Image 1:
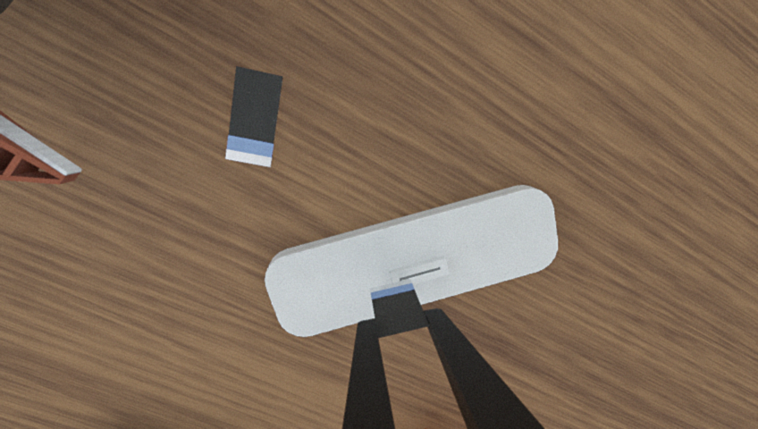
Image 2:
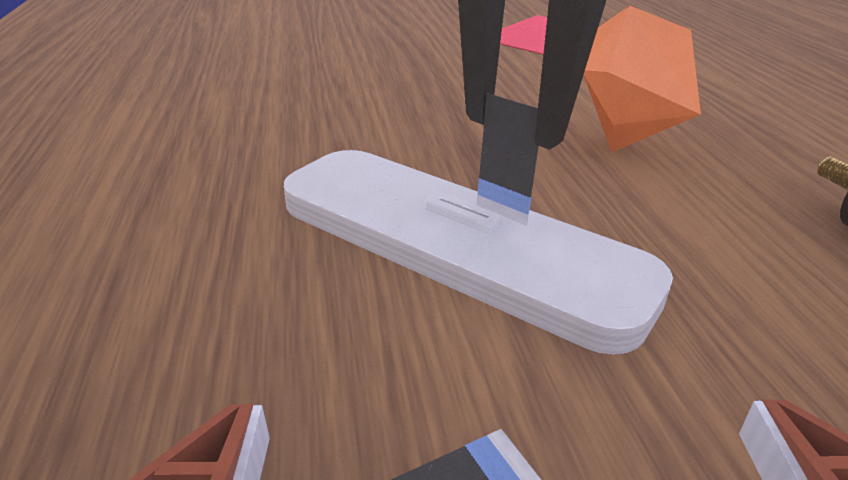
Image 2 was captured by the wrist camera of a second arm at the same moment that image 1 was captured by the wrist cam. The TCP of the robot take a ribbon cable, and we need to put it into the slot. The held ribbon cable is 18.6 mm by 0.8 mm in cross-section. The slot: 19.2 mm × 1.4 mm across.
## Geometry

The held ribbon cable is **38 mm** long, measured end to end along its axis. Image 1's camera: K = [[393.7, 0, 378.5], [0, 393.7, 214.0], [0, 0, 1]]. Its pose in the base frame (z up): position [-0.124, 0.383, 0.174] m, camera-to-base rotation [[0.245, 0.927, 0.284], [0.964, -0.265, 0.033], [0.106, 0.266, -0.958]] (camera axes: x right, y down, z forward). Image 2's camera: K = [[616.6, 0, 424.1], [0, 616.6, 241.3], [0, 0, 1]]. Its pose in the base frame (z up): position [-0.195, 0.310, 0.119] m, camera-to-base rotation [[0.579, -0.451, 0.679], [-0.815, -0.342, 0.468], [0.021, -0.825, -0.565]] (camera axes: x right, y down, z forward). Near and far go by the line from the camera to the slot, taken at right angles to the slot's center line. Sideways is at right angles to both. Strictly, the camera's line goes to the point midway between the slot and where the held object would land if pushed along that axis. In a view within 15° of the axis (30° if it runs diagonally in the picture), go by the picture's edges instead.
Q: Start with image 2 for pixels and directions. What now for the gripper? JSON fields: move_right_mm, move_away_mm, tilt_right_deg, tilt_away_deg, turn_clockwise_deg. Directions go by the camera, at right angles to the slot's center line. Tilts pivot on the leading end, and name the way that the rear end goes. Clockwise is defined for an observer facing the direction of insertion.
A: {"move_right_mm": -12.3, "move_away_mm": 7.2, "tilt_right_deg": 0, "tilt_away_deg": 0, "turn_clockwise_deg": -3}
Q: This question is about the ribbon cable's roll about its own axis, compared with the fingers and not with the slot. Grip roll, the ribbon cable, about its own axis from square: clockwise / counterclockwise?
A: counterclockwise
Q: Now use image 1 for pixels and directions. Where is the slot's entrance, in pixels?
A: [420, 274]
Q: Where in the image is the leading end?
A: [390, 284]
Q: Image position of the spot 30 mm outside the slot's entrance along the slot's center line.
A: [436, 306]
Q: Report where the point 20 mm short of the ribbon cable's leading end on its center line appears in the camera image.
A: [396, 306]
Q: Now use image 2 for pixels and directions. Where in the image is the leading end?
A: [501, 214]
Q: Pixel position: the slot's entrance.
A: [463, 207]
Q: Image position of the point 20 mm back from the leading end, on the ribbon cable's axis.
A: [507, 158]
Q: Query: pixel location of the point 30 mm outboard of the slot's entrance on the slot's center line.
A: [469, 122]
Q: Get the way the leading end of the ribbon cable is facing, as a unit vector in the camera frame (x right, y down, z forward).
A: [-0.03, 0.82, 0.57]
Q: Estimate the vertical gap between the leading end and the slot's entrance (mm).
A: 2.7
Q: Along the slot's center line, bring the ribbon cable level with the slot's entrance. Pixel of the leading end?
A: [500, 221]
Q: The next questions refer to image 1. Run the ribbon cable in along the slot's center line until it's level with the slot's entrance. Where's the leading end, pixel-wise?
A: [389, 281]
